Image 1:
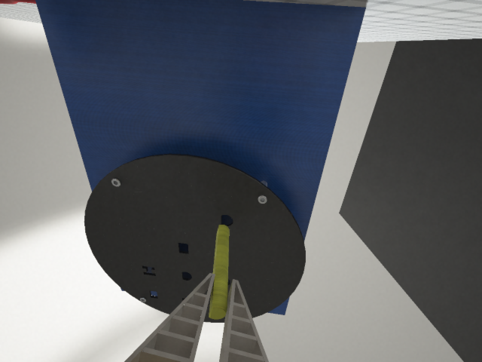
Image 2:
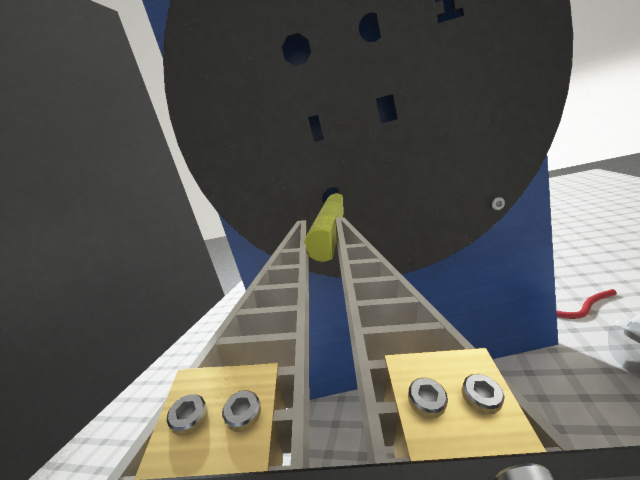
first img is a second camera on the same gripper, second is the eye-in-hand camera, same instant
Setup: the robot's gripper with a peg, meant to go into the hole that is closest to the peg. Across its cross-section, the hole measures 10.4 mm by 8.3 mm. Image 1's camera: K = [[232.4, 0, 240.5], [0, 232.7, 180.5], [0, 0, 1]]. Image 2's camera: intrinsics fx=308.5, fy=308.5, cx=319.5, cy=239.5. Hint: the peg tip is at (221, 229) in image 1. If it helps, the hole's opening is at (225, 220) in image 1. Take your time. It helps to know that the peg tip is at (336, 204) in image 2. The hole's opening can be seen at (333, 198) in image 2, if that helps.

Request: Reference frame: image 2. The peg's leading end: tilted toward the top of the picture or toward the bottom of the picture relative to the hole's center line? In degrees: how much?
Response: up, 2°

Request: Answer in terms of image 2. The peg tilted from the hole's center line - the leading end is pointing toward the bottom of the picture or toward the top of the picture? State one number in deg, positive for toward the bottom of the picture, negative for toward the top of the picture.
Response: -2
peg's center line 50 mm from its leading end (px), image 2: (324, 237)
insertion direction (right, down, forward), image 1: [0.11, -0.48, 0.87]

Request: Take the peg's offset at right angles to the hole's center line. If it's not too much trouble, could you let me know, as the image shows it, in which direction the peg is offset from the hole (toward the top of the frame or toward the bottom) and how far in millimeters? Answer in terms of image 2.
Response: Toward the bottom of the frame, 1.1 mm

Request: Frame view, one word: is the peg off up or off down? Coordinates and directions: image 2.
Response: down
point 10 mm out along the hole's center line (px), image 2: (334, 201)
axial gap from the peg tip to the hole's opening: 11.1 mm

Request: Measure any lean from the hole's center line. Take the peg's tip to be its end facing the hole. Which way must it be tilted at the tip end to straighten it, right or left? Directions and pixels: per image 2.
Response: left

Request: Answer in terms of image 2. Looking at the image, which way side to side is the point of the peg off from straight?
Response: Right
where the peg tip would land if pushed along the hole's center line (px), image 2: (335, 200)

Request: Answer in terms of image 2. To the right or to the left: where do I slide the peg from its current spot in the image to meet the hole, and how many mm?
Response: To the left, 0.9 mm
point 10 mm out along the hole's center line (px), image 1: (223, 230)
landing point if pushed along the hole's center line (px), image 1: (224, 219)
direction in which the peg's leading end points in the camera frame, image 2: [0.13, -0.31, 0.94]
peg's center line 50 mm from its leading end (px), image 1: (217, 299)

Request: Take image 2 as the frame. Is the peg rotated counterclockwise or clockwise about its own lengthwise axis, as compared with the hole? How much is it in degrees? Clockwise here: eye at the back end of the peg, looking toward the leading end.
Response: clockwise, 11°

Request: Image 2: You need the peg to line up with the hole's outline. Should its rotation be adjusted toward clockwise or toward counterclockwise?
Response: It should be adjusted toward counterclockwise.
